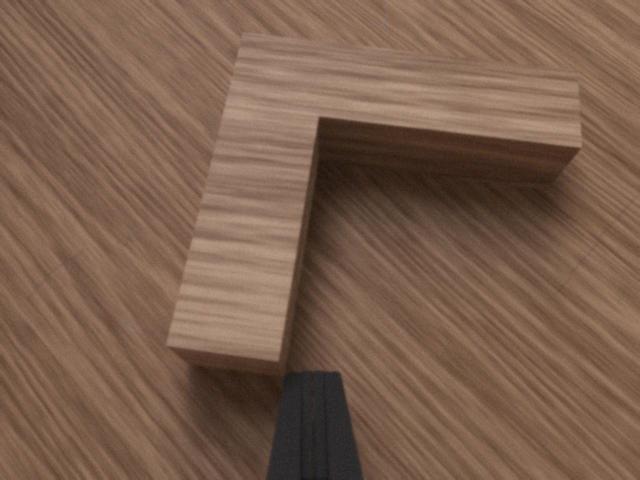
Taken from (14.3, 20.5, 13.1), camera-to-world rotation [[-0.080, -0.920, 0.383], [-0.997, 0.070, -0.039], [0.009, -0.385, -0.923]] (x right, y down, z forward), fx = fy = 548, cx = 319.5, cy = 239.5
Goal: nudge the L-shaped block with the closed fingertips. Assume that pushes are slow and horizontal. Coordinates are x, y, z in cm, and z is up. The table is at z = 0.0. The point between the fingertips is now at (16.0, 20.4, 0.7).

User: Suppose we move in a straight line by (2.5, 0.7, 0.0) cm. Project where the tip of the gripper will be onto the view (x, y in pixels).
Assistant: (275, 275)

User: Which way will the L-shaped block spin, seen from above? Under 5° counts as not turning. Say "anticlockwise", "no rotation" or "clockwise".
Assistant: clockwise
